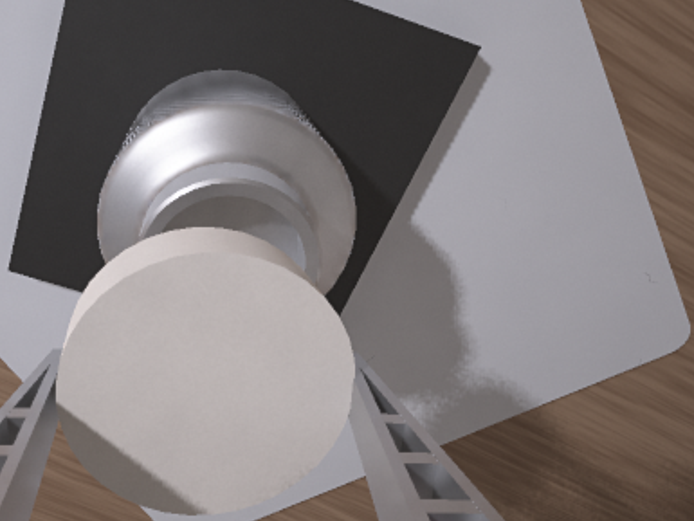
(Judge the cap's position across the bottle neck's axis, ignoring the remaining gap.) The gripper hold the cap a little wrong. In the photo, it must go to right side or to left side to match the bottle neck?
Right side

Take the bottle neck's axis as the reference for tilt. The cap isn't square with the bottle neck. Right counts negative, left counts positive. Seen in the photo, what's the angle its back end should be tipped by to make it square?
7°

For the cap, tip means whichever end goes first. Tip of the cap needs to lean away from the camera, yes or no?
No
